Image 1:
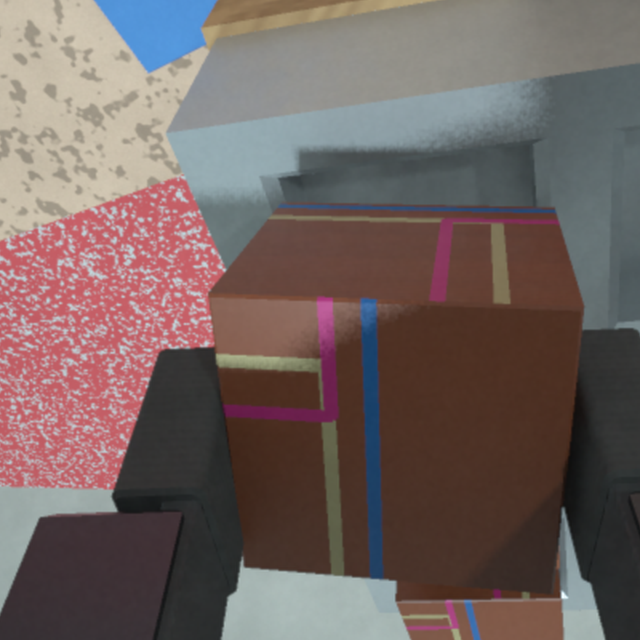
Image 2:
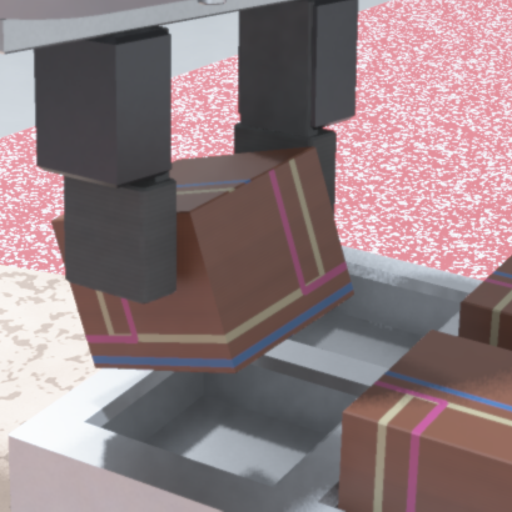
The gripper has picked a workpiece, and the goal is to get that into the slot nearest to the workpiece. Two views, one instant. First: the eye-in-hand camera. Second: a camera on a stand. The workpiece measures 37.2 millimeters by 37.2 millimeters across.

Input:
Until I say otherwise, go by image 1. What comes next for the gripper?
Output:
Swing the workpiece's rear end 3.6 degrees to the right and 18.3 degrees away from the viewer, pivoting on its leading end. Turn it 8.1 degrees anticlockwise, as seen from its rear end. Move the workpiece 1 mm to the right and 2 mm away from the viewer. Then guide it straight in.

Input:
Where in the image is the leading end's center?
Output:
(415, 324)

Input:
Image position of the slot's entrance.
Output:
(420, 266)

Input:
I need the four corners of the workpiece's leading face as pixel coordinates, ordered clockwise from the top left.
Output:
(282, 201), (554, 206), (535, 436), (300, 422)

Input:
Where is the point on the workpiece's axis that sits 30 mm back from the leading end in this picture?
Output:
(392, 450)

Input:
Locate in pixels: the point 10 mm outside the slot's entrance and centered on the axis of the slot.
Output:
(419, 309)

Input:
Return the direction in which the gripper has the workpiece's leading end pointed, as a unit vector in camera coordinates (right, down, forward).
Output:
[0.13, -0.41, 0.90]

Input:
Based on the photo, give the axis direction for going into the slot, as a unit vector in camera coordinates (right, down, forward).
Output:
[0.07, -0.68, 0.73]

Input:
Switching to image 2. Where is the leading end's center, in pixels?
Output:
(225, 332)

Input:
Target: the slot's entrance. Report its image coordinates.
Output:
(234, 405)

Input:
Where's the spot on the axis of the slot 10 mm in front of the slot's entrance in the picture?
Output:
(235, 360)

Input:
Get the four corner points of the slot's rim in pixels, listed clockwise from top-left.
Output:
(97, 420), (203, 341), (366, 390), (270, 479)

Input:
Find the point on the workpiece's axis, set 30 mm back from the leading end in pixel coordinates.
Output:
(184, 187)

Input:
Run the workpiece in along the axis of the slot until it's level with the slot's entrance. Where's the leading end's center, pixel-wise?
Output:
(224, 402)

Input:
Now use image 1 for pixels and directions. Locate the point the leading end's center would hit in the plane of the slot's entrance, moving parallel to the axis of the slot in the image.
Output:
(417, 256)
